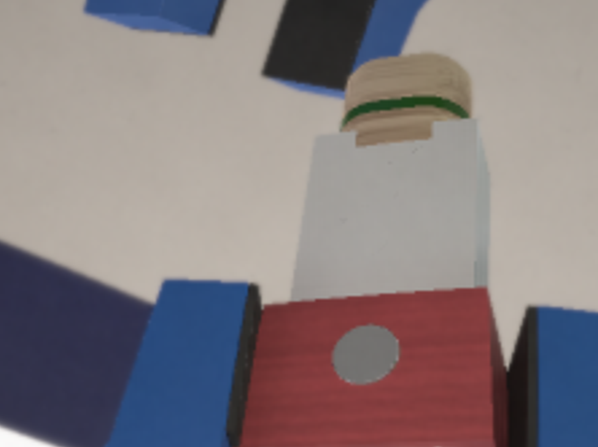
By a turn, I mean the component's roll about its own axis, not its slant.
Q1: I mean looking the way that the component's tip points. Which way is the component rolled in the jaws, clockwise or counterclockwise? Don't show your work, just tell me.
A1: Counterclockwise

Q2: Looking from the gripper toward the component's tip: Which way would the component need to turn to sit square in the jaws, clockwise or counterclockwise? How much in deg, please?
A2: 15° clockwise
